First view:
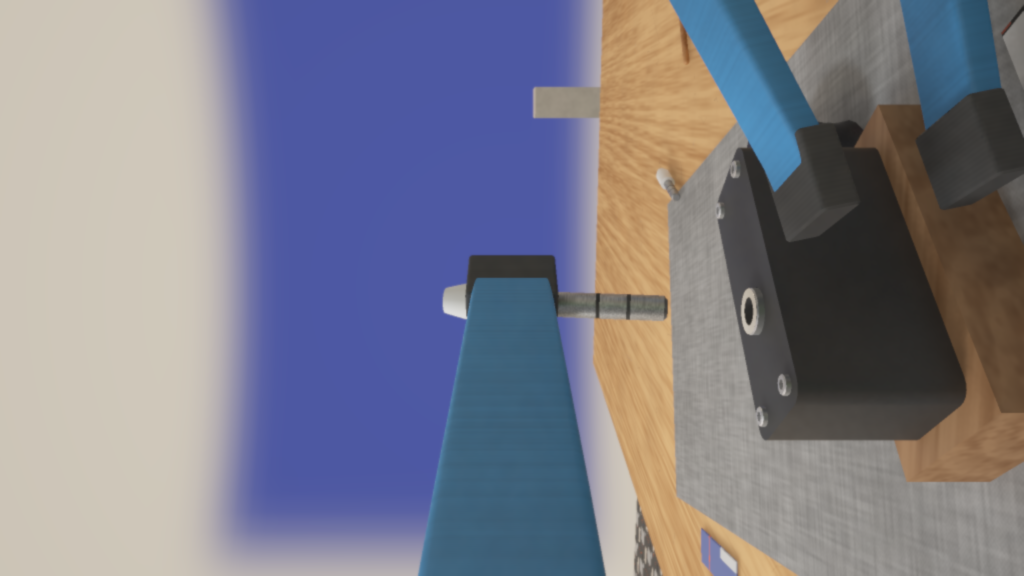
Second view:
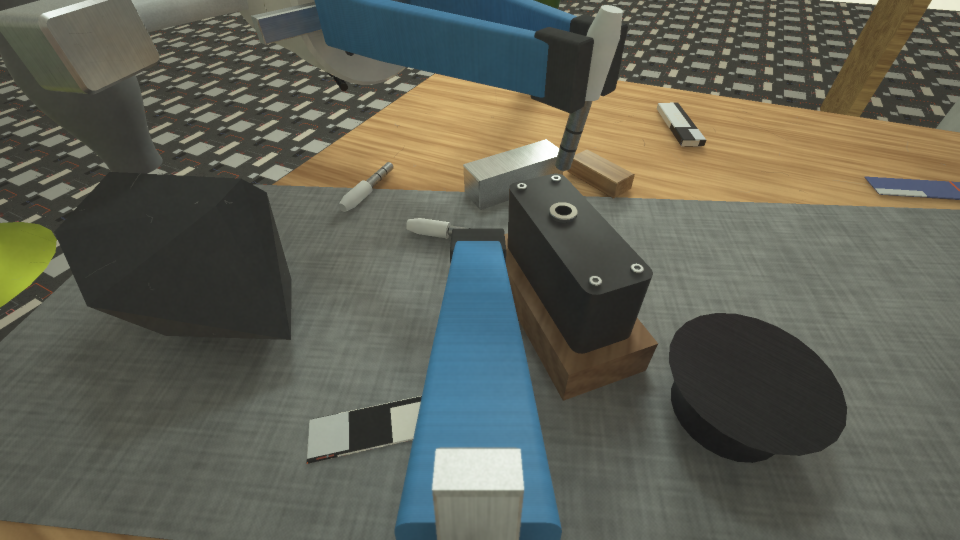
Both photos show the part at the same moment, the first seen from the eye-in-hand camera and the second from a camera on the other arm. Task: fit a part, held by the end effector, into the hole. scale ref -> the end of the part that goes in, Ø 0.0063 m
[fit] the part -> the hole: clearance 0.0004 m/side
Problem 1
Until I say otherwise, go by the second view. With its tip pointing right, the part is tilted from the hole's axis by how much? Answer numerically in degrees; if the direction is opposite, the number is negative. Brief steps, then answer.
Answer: Tip at (561, 167)
50 mm back along its center line: (605, 30)
If it were straight, that would be at (580, 25)
The difference has a component of 25.6 px right
At about 3.34 px/mm, that's 25.6 / 3.34 = 7.7 mm
Its rear end leans asin(7.7 / 50) = 9° that way, so its tip points left
=> -9
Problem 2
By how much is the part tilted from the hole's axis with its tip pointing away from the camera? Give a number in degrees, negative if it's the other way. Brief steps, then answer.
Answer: If it were straight, the part would be seen about 59° from end-on
It's seen about 57° from end-on
Its rear end leans 59 - 57 = 2° toward the camera, so its tip points away from the camera
=> +2
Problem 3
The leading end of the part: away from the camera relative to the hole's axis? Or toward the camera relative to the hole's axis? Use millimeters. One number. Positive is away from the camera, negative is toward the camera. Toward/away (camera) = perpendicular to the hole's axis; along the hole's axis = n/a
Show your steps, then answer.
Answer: The second view: tip at (561, 167), hole at (563, 210)
The first view: tip at (667, 308), hole at (748, 311)
Let g be the gap along the axis, d the offset away from the second view's camera, and s the offset to the right in the second view
s ≈ -2.9 mm
In the second view it looks 16.4 mm out along the axis: 0.8 g + 0.6 d + 0.01 s = 16.4
In the first view it looks -0.7 mm across the axis (down is positive): 1.0 d - 0.01 s = -0.7
Solving: g = 21.1 mm, d = -0.7 mm
=> -0.7
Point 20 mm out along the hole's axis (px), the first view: (668, 311)
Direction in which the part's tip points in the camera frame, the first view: [0.99, 0.03, -0.15]
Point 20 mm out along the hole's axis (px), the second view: (569, 169)
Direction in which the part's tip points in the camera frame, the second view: [-0.12, 0.66, 0.74]
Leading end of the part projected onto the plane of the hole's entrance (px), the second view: (556, 210)
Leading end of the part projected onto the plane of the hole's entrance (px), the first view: (752, 308)
